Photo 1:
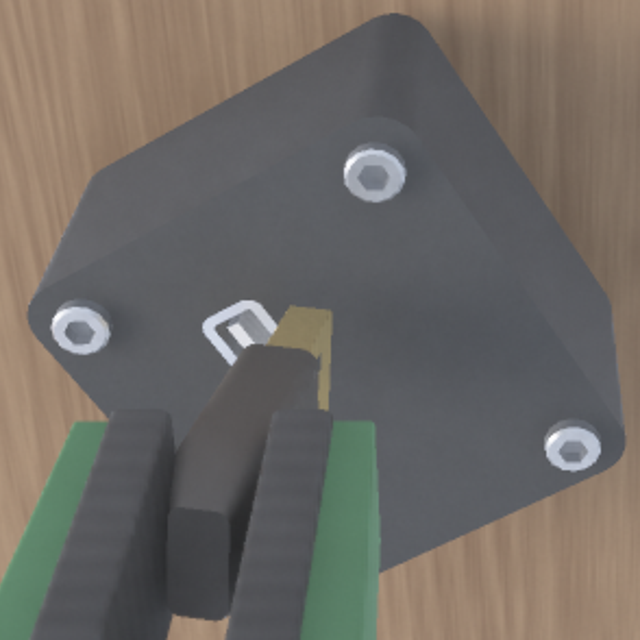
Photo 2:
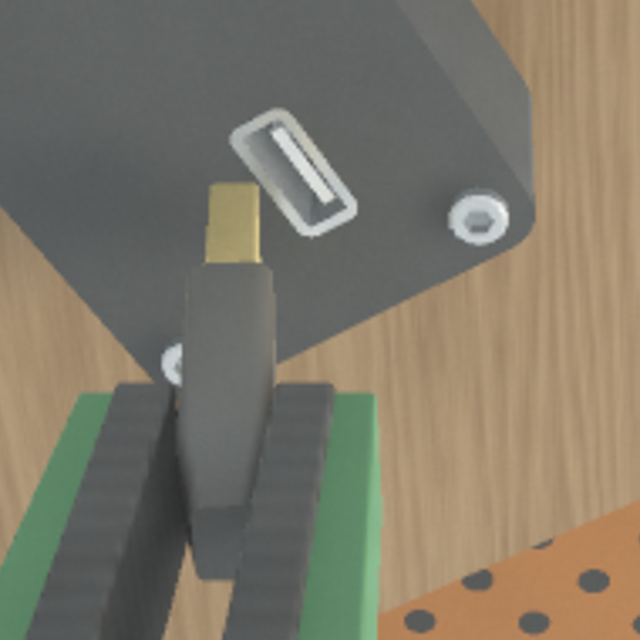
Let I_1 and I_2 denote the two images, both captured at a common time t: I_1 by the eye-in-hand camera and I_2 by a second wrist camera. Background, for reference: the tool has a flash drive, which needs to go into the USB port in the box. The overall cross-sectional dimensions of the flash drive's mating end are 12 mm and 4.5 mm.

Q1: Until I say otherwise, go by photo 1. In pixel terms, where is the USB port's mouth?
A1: [264, 358]
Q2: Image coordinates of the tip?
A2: [309, 360]
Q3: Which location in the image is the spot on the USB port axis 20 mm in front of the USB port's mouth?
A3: [234, 487]
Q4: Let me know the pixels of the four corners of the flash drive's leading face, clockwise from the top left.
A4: [289, 304], [332, 309], [328, 416], [286, 411]
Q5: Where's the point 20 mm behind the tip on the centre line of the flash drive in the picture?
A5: [255, 458]
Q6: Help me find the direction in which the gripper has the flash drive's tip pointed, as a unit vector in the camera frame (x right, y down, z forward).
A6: [0.12, -0.27, 0.96]
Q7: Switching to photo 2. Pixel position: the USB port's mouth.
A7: [294, 173]
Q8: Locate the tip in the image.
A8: [236, 227]
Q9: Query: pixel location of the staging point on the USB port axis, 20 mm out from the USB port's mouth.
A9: [267, 288]
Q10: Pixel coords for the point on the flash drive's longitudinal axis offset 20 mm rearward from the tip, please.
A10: [230, 382]
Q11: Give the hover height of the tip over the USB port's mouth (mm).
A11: 4.8
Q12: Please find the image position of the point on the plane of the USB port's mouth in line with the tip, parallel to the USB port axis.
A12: [243, 201]
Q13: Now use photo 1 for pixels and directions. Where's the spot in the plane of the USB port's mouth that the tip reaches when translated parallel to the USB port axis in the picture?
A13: [314, 333]
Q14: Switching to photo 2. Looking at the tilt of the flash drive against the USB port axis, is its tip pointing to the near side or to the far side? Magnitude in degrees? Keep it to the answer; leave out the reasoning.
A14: 8.7° to the near side
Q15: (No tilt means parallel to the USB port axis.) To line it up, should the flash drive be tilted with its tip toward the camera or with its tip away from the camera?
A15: Tilt it 8.7° with its tip away from the camera.
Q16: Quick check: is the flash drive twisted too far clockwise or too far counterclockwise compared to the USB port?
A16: clockwise
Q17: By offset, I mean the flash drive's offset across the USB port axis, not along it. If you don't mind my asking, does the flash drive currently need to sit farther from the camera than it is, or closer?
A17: closer
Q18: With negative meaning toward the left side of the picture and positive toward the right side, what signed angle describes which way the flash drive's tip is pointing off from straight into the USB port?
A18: -9.6°
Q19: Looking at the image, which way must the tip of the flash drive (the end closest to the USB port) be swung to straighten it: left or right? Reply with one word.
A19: right
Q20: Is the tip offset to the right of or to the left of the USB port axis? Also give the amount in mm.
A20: 4.3 mm left
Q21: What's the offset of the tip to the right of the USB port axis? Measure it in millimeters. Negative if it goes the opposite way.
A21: -4.3
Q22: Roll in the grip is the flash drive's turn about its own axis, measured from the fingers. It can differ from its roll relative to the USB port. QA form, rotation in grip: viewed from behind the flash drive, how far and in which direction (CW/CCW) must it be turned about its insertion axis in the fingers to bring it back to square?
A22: 3.9° CCW
